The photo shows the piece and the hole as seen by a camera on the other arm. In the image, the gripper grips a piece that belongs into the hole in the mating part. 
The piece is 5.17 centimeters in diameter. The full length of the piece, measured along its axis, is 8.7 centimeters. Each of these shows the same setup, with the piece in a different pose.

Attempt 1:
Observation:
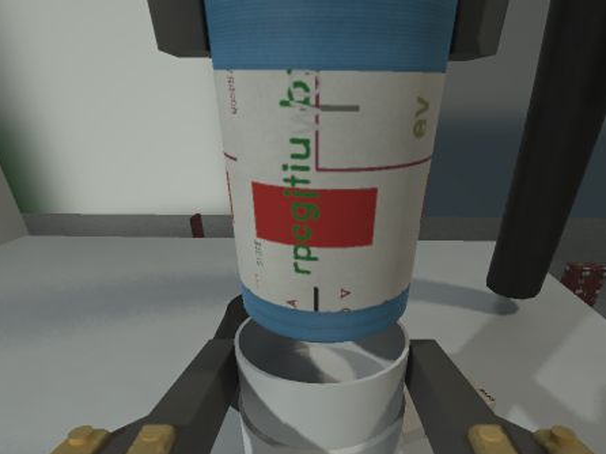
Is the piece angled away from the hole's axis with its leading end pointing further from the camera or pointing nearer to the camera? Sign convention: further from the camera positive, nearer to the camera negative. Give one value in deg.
6
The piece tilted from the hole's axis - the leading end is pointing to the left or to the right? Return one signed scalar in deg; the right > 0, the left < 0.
-1

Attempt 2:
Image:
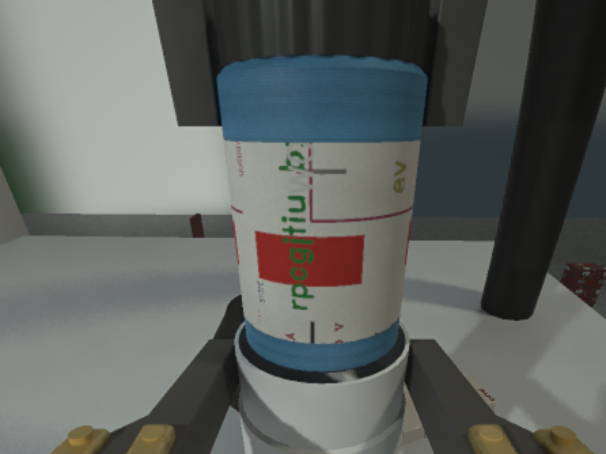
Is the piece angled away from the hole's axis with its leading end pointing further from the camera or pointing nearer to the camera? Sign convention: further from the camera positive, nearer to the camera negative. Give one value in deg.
0
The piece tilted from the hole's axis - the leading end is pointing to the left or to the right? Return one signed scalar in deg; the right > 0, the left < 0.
0
